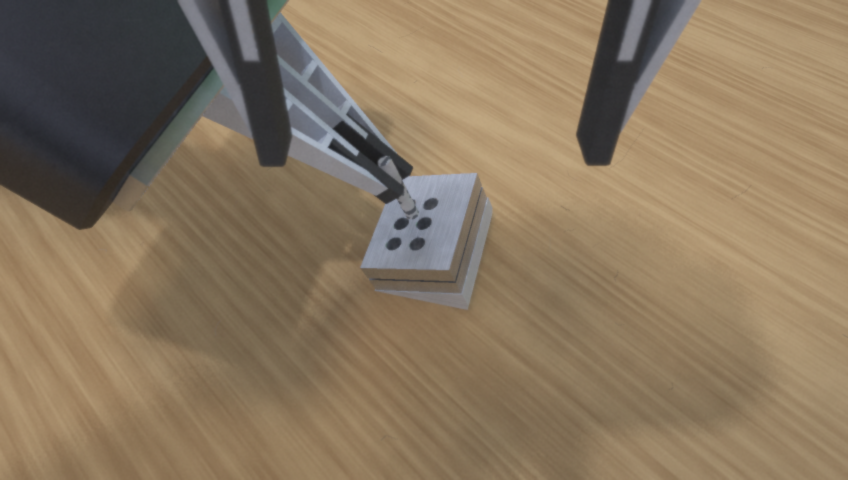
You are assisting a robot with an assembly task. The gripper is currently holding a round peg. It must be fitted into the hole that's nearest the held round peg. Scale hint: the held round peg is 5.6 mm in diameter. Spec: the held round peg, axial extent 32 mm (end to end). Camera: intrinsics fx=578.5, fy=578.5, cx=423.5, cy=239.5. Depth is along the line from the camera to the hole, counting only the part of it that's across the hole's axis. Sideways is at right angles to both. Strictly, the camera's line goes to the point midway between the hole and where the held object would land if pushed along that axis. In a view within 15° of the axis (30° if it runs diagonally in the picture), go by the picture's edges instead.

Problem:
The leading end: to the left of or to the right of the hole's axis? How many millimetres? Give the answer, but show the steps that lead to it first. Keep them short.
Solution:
Leading end at (413, 215), hole at (423, 223)
Gap along the axis ≈ 7.6 mm
Pushed straight in, it lands at (419, 227)
Its miss has a component of 5.6 px left
Scale that way ≈ 2.32 px/mm
Offset = 5.6 / 2.32 = 2.4 mm
=> 2.4 mm left
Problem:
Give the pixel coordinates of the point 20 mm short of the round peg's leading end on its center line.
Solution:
(395, 182)
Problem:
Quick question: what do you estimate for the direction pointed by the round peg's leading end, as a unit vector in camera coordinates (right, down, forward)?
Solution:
[0.35, 0.64, 0.68]
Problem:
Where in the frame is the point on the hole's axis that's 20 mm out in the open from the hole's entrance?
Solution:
(407, 192)
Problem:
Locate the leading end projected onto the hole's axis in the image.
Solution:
(417, 211)
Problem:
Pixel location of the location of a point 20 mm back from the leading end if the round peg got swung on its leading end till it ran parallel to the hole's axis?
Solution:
(395, 183)
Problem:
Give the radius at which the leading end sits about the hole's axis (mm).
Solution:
2.6
